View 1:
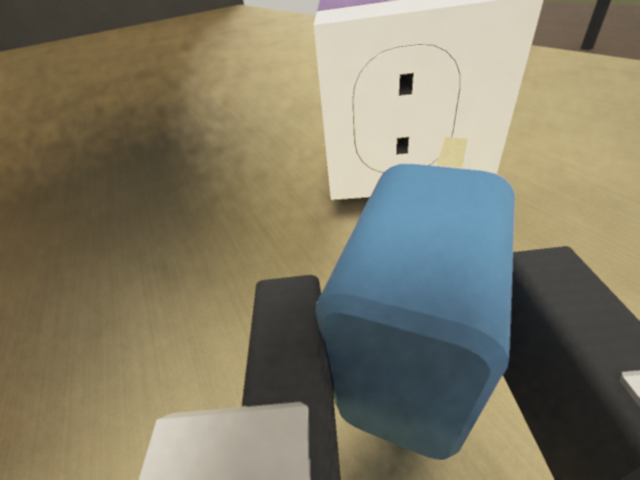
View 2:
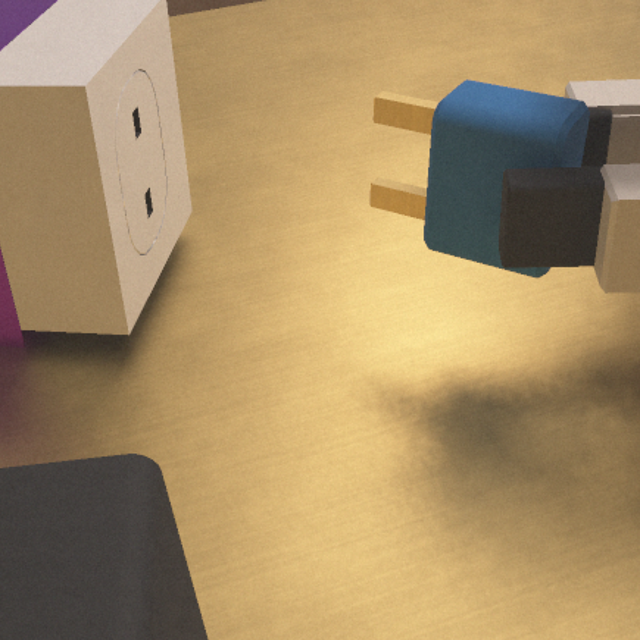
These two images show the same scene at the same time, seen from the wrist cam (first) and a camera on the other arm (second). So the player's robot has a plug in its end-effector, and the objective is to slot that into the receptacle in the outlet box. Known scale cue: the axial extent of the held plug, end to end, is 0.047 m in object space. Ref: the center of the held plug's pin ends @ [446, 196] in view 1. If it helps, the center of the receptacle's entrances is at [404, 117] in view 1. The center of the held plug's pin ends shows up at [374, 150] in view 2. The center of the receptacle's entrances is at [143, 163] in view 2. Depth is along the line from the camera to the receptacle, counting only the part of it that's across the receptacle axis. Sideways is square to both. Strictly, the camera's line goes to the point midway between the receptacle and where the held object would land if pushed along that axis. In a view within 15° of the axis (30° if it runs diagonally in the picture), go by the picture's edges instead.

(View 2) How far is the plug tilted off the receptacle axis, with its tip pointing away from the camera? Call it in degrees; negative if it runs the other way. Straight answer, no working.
+18

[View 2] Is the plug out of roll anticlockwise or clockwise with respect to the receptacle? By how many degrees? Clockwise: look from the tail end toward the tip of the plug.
0°

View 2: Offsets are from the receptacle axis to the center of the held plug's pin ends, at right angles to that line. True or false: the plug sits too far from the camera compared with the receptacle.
False

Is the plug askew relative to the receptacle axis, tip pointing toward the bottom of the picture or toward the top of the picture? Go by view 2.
Up

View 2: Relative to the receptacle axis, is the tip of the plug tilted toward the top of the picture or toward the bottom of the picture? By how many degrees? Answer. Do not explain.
Up, 11°

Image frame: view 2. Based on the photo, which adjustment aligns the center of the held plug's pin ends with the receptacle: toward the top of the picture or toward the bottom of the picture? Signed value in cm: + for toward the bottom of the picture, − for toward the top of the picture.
+0.41

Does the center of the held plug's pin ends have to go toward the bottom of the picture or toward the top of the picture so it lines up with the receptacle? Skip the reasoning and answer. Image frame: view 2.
Down
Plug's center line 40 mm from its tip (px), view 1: [405, 355]
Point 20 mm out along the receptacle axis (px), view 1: [414, 141]
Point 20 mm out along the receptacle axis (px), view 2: [220, 165]
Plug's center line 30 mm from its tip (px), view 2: [493, 177]
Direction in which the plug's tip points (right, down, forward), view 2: [-0.85, -0.29, 0.43]
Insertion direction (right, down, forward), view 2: [-0.98, -0.05, 0.19]
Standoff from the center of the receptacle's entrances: 5.85 cm
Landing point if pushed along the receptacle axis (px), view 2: [140, 147]
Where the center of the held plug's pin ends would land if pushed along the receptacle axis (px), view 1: [404, 104]
